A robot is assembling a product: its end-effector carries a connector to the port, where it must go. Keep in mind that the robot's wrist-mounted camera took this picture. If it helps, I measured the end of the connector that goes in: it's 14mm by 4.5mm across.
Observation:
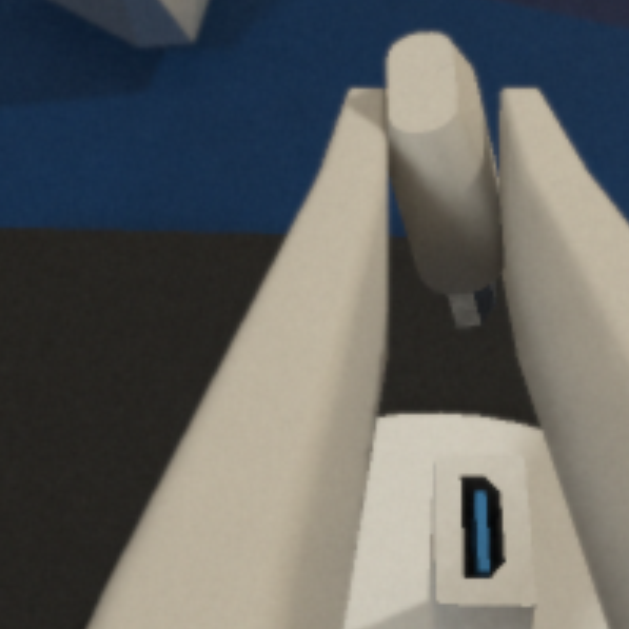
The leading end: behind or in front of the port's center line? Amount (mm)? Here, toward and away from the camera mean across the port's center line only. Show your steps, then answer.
Leading end at [473, 274], port at [482, 525]
Gap along the axis ≈ 39.1 mm
Pushed straight in, it lands at [460, 502]
Its miss has a component of 20.5 px away from the viewer
Scale that way ≈ 6.91 px/mm
Offset = 20.5 / 6.91 = 3.0 mm
Final answer: 3.0 mm behind
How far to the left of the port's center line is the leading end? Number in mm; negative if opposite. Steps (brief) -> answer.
Leading end at [473, 274], port at [482, 525]
Gap along the axis ≈ 39.1 mm
Pushed straight in, it lands at [460, 502]
Its miss has a component of 23.9 px to the left
Scale that way ≈ 7.96 px/mm
Offset = 23.9 / 7.96 = 3.0 mm
Final answer: +3.0
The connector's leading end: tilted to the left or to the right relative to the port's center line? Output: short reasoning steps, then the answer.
Leading end at [473, 274]
30 mm back along its center line: [423, 87]
If it were straight, that would be at [486, 59]
The difference has a component of 60.1 px to the left
At about 9.78 px/mm, that's 60.1 / 9.78 = 6.1 mm
Its back end leans asin(6.1 / 30) = 12° that way, so its leading end points to the right
Final answer: right
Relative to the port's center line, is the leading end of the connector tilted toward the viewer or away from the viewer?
away
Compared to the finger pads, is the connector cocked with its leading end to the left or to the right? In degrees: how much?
12 deg right
